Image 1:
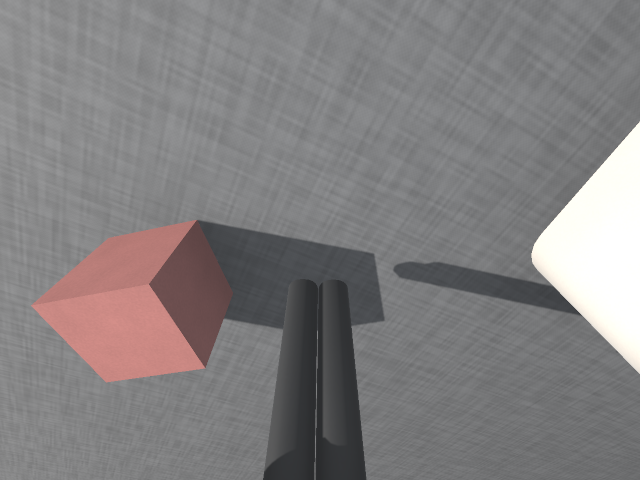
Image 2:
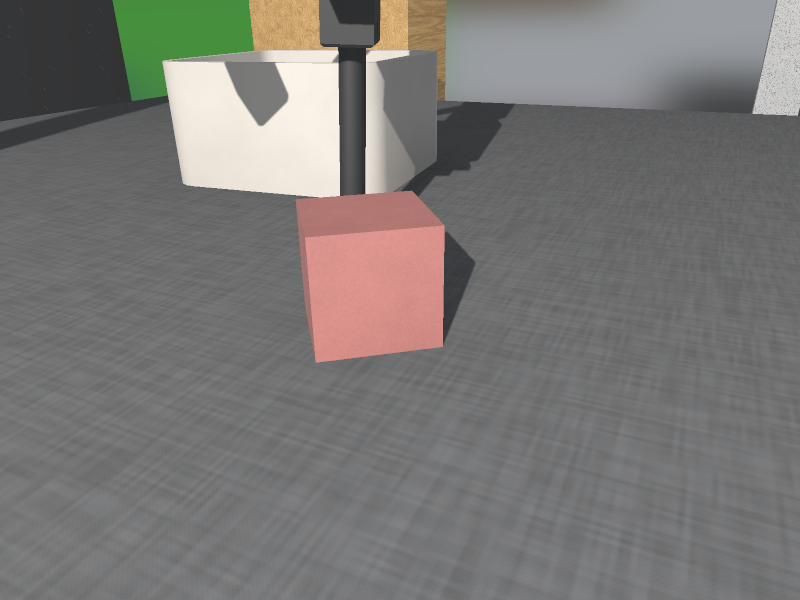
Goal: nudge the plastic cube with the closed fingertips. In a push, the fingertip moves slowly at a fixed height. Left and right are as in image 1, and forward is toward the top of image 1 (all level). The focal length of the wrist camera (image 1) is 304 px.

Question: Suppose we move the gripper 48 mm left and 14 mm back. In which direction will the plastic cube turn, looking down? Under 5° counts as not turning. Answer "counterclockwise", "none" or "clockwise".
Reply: clockwise

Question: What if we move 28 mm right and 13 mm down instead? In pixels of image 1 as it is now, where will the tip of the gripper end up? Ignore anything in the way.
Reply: (389, 264)

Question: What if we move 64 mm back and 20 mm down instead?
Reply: (319, 354)
